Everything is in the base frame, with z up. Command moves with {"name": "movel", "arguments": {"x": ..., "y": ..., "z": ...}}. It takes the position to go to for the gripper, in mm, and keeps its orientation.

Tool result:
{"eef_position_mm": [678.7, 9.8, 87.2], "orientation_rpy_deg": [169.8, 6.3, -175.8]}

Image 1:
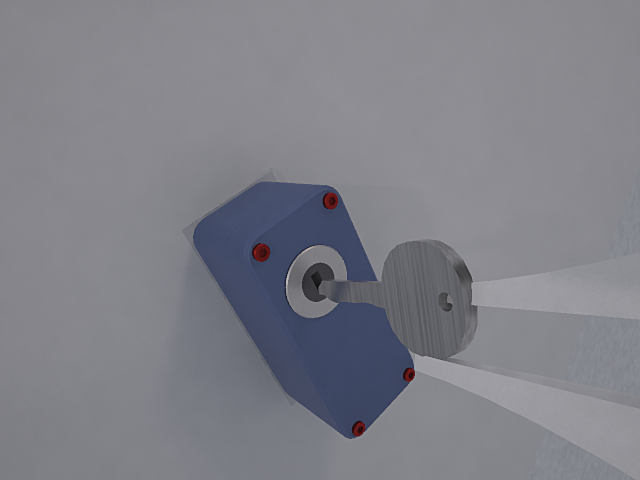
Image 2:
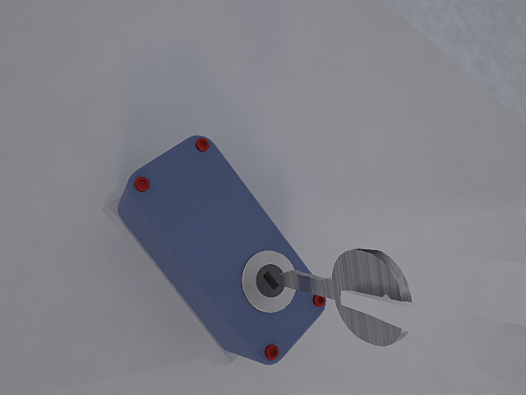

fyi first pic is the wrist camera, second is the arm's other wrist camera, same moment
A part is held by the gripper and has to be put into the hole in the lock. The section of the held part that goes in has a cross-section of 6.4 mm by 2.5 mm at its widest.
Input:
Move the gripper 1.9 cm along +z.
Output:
{"name": "movel", "arguments": {"x": 678.7, "y": 9.8, "z": 106.2}}
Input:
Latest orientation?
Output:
[169.8, 6.3, -175.8]
